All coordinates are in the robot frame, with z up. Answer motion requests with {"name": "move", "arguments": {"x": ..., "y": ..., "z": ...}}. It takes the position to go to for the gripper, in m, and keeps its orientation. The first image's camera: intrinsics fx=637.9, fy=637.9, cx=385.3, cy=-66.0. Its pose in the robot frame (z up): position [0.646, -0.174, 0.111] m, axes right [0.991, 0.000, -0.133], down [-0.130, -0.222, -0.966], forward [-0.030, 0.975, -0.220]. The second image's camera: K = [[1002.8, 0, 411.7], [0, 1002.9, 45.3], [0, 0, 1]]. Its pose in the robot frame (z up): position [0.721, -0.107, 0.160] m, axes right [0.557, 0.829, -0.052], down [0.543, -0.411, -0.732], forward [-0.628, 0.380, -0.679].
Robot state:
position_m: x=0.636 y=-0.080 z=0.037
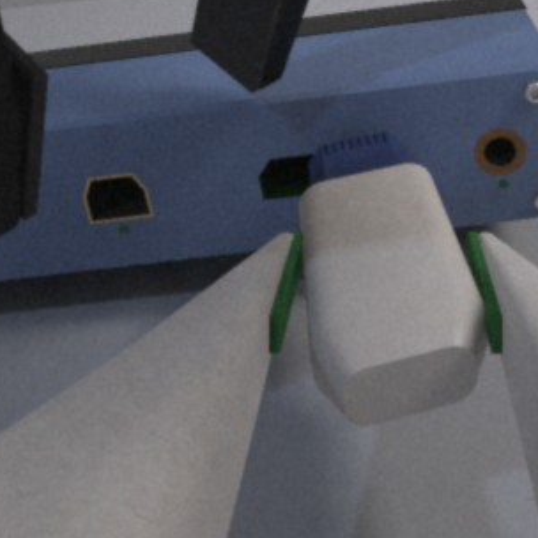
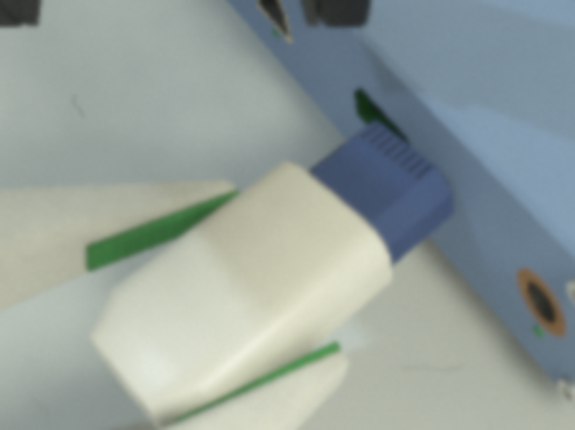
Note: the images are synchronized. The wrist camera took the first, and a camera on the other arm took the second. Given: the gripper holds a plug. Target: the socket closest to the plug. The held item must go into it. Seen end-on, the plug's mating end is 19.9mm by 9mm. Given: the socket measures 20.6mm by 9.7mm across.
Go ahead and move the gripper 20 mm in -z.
{"name": "move", "arguments": {"x": 0.636, "y": -0.080, "z": 0.017}}
